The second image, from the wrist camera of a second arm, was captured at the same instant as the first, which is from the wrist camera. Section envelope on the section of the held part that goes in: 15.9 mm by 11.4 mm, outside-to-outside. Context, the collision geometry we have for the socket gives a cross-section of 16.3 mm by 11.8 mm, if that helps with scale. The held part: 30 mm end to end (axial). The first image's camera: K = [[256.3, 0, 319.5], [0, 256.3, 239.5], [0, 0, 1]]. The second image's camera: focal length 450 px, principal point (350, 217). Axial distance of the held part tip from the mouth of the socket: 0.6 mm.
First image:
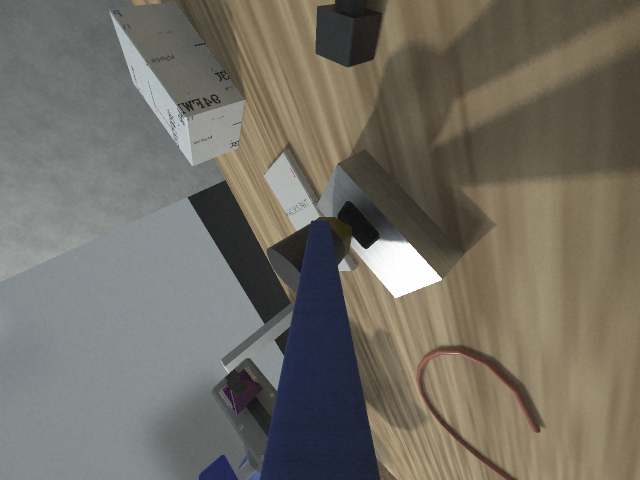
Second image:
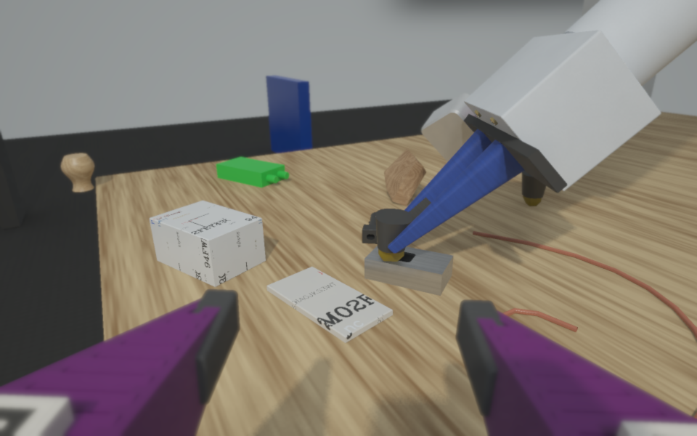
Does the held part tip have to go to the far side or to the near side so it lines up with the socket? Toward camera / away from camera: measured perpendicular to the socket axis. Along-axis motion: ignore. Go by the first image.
Near side

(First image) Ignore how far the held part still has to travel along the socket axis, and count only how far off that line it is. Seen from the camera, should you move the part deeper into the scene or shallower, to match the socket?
Shallower
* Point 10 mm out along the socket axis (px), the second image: (400, 241)
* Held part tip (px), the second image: (390, 258)
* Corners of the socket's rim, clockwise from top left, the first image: (348, 201), (378, 235), (364, 247), (338, 217)
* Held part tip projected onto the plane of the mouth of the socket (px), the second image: (390, 259)
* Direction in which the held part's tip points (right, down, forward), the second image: [-0.04, 0.90, 0.44]
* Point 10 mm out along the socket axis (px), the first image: (339, 239)

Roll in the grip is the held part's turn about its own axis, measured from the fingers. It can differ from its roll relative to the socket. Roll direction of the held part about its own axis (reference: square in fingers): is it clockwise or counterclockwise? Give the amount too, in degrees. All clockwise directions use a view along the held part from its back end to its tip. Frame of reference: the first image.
0°
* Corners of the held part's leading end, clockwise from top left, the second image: (382, 255), (397, 256), (397, 261), (382, 261)

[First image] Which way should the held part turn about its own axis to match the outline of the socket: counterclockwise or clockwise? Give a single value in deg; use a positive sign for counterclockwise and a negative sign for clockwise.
-25

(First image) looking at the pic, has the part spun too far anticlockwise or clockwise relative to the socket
anticlockwise
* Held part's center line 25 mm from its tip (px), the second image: (393, 223)
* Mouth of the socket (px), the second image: (399, 255)
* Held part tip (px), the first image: (342, 227)
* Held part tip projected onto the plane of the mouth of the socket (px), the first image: (343, 226)
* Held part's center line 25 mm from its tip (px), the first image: (298, 266)
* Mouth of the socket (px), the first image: (357, 225)

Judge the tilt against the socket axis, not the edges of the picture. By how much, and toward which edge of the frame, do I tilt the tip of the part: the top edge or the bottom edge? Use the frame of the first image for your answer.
5° toward the bottom edge

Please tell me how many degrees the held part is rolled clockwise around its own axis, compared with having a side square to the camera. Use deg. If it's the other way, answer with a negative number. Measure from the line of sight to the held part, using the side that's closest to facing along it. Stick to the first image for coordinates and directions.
-32

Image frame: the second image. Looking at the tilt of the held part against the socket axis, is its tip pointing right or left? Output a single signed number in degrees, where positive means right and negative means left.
-3

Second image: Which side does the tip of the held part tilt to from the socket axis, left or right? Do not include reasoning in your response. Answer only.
Left
